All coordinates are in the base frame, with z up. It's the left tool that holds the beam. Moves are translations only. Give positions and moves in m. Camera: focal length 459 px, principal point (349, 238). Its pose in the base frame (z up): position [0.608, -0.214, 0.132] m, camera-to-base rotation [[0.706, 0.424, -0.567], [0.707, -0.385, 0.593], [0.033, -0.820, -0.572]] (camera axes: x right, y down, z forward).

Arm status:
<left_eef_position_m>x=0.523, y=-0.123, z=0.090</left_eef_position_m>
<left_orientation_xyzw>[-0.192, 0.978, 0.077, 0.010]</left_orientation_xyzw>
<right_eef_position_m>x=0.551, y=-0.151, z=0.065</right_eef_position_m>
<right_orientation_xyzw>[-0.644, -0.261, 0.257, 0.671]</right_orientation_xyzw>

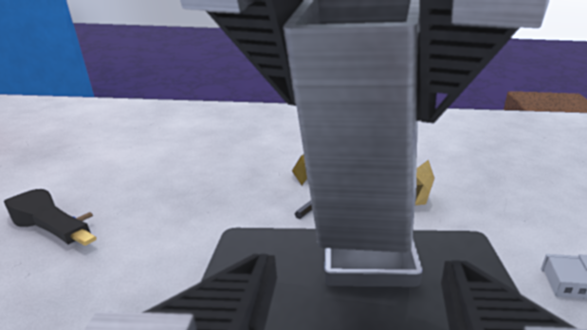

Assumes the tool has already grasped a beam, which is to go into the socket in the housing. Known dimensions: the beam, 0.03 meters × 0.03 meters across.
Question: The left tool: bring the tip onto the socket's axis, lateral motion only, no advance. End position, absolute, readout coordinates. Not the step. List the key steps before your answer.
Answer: Now at x=0.523, y=-0.123, z=0.090
Move by x=-0.007, y=0.010, z=-0.001
x: 0.523 - 0.007 = 0.516
y: -0.123 + 0.010 = -0.113
z: 0.090 - 0.001 = 0.089
Answer: x=0.516, y=-0.113, z=0.089
